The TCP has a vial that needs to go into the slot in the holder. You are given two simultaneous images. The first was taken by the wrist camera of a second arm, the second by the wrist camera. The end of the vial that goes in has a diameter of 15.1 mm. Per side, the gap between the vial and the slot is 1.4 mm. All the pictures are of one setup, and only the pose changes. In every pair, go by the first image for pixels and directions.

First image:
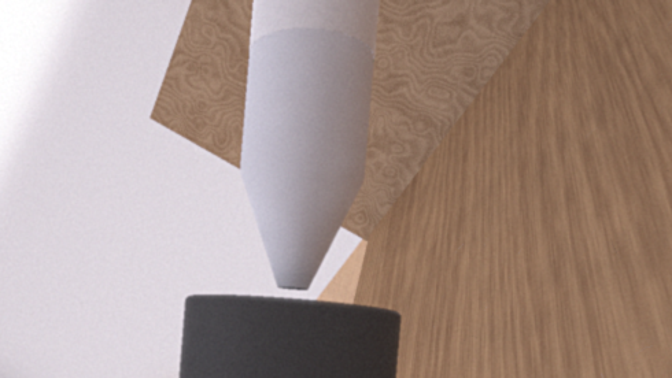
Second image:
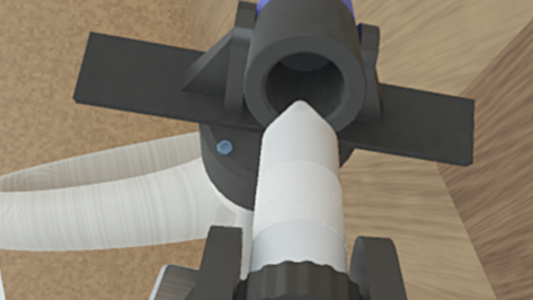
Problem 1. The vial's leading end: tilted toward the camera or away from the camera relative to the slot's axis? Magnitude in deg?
0°
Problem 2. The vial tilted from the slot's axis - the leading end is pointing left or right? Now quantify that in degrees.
0°
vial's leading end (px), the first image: (292, 288)
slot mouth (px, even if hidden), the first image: (292, 305)

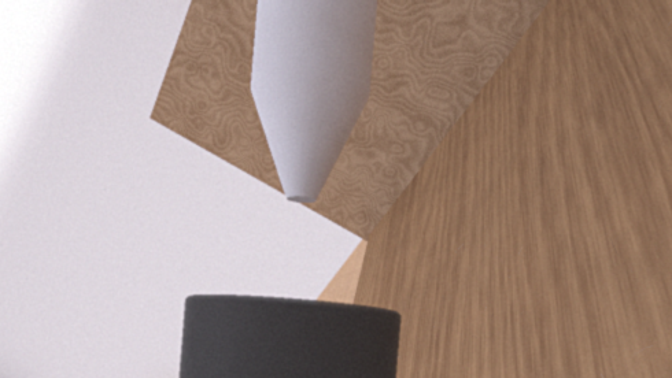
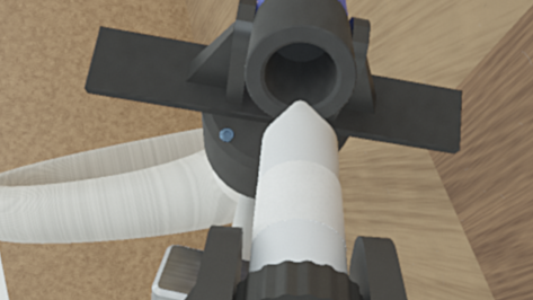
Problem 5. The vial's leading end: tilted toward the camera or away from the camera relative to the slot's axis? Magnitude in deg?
0°
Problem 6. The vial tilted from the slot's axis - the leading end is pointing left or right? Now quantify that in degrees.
0°
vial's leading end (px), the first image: (301, 199)
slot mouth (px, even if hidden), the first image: (292, 305)

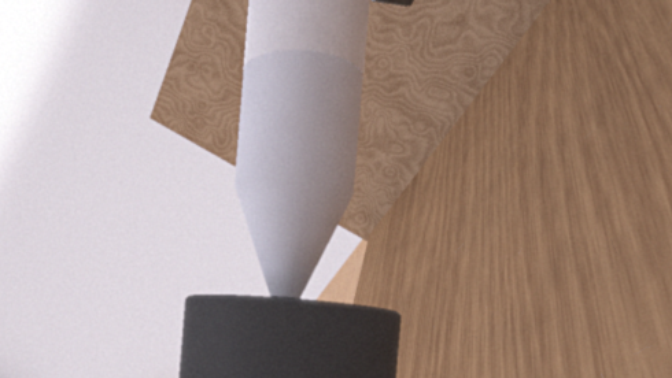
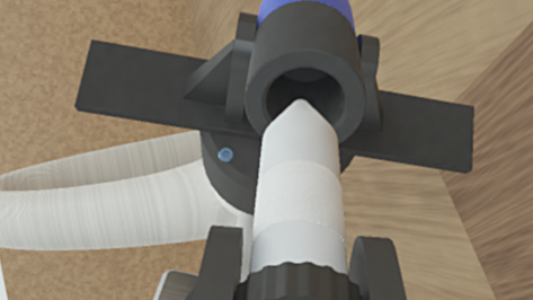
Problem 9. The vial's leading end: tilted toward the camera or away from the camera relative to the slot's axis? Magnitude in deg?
0°
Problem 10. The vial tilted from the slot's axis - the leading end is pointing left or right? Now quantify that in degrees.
0°
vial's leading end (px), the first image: (285, 297)
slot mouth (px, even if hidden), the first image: (292, 305)

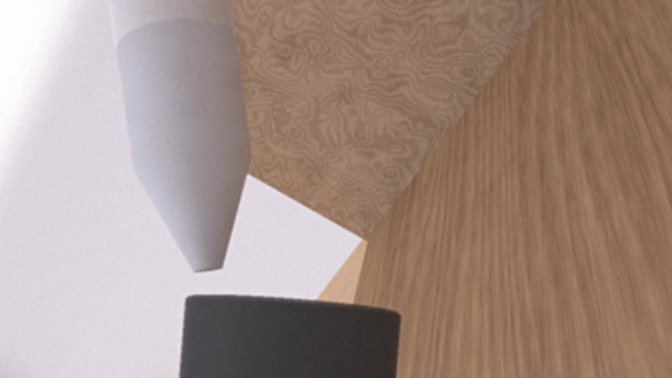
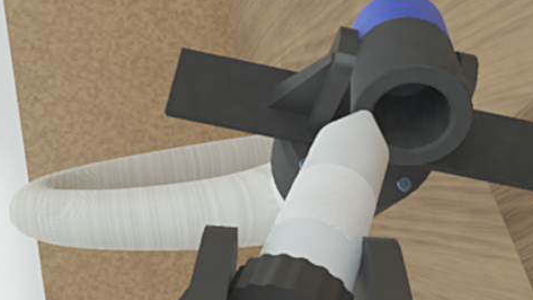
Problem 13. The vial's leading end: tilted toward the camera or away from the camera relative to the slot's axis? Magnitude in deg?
away, 1°
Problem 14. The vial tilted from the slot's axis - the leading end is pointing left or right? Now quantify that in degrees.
right, 12°
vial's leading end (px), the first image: (207, 270)
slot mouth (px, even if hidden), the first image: (292, 305)

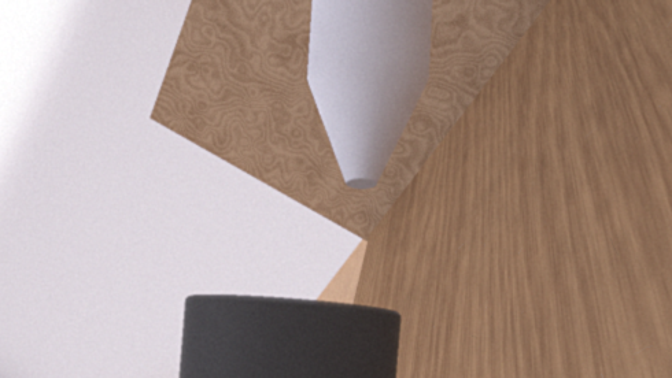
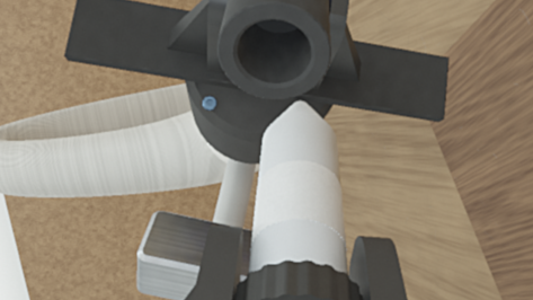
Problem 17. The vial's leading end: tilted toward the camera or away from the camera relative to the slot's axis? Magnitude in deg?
toward, 6°
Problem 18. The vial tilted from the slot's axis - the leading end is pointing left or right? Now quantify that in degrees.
right, 1°
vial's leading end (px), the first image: (361, 183)
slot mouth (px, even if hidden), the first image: (292, 305)
